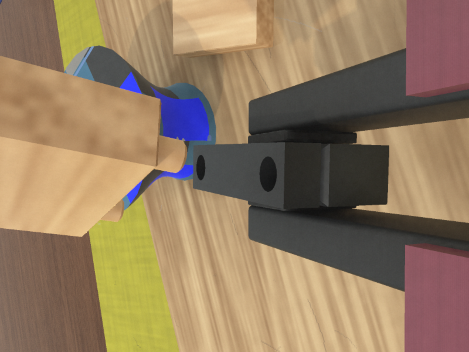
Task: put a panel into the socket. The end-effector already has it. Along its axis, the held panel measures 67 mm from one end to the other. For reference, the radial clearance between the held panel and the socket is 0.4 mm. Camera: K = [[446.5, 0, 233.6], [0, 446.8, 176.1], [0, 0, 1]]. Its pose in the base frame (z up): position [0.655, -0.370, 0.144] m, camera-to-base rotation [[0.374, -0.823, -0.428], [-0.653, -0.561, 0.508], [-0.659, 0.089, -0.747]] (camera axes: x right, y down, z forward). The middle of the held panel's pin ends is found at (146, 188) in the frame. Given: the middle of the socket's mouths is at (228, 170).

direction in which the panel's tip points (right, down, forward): [0.87, 0.18, 0.46]
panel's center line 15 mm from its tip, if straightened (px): (61, 189)
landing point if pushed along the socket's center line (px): (230, 186)
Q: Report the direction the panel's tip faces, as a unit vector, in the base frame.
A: [-0.02, -0.43, -0.90]
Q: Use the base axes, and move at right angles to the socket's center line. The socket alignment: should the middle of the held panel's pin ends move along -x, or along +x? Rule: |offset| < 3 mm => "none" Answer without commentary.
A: none
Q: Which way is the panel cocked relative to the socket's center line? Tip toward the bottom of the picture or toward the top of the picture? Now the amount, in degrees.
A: 10 degrees down
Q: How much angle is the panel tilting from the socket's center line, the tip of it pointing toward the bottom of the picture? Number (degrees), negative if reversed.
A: 10
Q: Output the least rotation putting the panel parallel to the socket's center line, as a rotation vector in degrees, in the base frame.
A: [3, -9, 4]
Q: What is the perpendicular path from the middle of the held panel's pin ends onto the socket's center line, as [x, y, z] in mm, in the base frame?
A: [2.2, 2.6, -0.6]
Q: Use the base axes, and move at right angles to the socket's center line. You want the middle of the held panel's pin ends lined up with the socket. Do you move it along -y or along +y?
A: +y
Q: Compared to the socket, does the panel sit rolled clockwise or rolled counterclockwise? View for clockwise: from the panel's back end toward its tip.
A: counterclockwise
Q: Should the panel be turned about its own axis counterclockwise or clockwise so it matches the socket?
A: clockwise
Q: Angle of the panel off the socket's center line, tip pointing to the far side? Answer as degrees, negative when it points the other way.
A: 3
